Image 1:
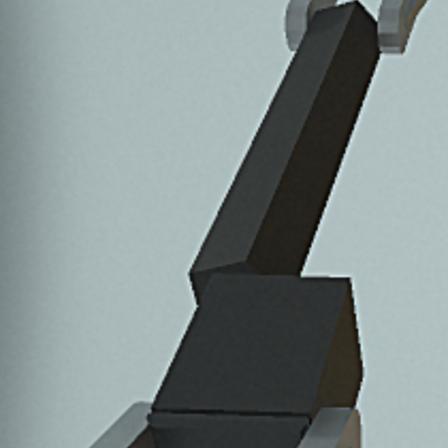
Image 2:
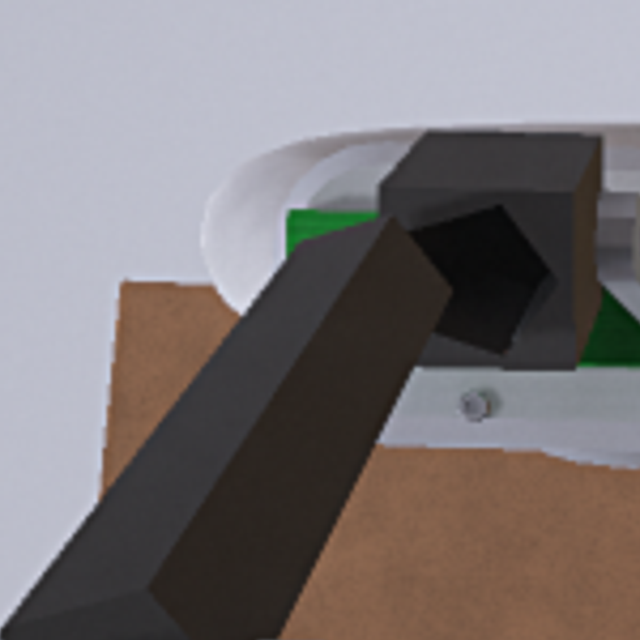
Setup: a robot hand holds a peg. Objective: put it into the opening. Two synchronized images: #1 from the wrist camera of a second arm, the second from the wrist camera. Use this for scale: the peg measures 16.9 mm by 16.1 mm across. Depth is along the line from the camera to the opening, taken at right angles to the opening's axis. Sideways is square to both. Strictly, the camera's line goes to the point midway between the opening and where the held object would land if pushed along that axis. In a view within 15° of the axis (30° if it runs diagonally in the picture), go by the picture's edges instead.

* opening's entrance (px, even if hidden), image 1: [290, 325]
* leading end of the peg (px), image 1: [237, 299]
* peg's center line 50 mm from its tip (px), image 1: [308, 131]
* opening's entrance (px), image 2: [477, 280]
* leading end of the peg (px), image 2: [369, 289]
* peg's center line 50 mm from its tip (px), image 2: [257, 469]
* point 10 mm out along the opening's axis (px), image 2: [461, 306]
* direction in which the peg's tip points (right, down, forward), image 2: [0.00, -0.31, 0.95]
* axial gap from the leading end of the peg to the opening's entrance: 7 mm
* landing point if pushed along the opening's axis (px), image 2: [382, 272]
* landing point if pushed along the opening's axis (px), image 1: [226, 326]
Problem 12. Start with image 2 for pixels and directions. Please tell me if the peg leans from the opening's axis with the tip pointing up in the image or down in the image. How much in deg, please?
up, 2°
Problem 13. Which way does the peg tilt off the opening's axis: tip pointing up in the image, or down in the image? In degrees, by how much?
up, 2°
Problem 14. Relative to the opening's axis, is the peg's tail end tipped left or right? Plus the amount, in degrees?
right, 1°
